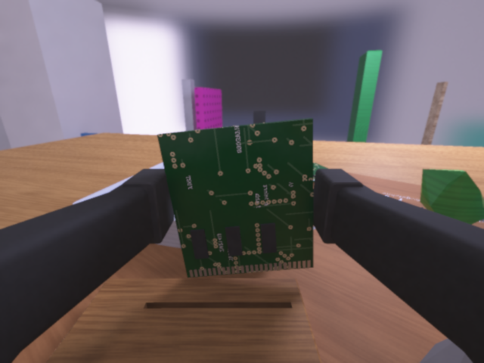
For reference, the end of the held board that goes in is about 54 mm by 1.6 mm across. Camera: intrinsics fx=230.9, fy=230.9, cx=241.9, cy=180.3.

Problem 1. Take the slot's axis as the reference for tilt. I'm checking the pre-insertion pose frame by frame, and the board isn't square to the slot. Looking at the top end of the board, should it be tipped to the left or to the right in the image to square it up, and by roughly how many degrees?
To the right, about 6°
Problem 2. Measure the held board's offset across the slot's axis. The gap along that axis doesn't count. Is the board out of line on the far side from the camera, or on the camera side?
On the far side from the camera, 14.0 mm.
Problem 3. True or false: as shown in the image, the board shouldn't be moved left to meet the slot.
False
